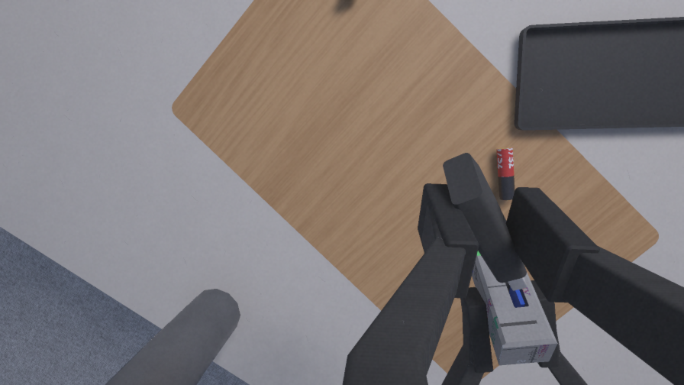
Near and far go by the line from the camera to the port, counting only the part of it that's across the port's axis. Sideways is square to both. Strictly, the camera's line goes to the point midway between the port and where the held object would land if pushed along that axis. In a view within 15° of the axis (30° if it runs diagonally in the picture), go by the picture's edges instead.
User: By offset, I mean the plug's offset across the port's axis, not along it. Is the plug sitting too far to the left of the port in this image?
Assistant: Yes

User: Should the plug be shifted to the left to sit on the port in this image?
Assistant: No

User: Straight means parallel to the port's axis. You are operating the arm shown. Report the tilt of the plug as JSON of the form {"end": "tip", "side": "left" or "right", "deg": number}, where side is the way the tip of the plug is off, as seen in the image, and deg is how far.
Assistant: {"end": "tip", "side": "right", "deg": 19}

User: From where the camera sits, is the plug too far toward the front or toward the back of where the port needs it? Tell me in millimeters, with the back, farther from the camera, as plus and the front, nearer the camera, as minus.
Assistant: -1.9 mm

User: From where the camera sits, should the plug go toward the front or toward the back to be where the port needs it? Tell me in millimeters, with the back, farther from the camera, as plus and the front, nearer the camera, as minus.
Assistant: +1.9 mm
